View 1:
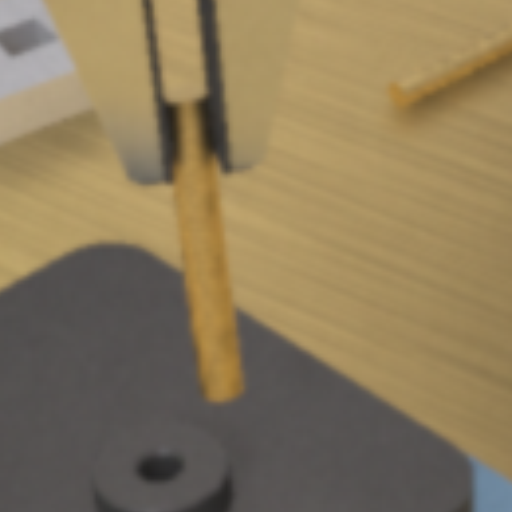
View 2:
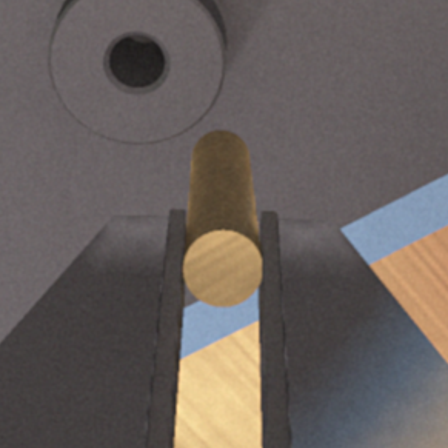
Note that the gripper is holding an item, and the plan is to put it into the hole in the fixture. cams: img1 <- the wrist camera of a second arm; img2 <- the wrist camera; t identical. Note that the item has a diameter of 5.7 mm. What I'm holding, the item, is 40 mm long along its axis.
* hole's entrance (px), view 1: [159, 465]
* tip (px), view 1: [221, 390]
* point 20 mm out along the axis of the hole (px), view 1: [142, 349]
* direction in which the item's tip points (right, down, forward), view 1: [0.08, 0.84, 0.54]
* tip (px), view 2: [220, 158]
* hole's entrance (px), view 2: [136, 63]
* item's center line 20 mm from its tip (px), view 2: [221, 205]
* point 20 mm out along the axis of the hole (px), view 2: [123, 135]
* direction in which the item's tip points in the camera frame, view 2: [-0.02, -0.16, 0.99]
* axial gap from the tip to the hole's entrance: 14.6 mm
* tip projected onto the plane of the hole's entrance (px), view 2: [222, 104]
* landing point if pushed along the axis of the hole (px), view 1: [231, 474]
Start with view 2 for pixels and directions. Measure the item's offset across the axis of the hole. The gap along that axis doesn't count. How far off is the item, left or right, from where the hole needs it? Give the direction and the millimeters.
9.4 mm right
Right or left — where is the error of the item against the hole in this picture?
Right
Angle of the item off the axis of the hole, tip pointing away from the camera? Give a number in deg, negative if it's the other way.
11.8
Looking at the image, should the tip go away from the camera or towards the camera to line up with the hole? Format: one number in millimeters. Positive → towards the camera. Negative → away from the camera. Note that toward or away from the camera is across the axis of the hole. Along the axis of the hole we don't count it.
3.6
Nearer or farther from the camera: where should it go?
nearer
